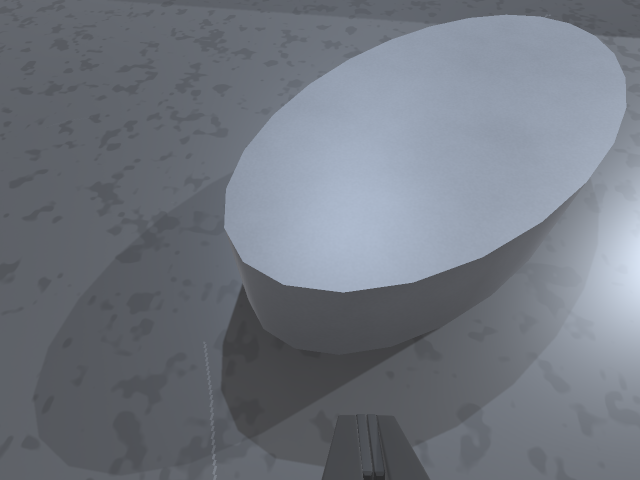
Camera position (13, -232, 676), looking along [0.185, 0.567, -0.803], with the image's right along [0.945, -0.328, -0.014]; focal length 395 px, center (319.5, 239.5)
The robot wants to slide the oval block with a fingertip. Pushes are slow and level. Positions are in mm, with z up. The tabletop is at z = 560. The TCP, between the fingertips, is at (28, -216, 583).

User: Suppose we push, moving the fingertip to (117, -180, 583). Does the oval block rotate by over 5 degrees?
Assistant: No
